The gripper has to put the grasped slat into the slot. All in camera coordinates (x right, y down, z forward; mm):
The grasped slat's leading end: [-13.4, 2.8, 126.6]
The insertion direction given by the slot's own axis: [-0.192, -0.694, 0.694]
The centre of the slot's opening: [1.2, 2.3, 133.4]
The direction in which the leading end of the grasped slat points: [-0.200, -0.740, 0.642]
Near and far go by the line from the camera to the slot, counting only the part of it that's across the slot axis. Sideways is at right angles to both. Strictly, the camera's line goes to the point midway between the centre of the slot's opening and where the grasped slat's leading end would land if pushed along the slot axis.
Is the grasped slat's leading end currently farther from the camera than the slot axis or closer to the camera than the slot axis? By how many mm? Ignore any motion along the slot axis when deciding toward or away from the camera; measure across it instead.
closer, 6.2 mm
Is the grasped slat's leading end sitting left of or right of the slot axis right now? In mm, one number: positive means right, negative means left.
-14.6
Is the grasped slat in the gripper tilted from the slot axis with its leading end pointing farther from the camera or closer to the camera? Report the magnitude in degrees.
closer, 4°
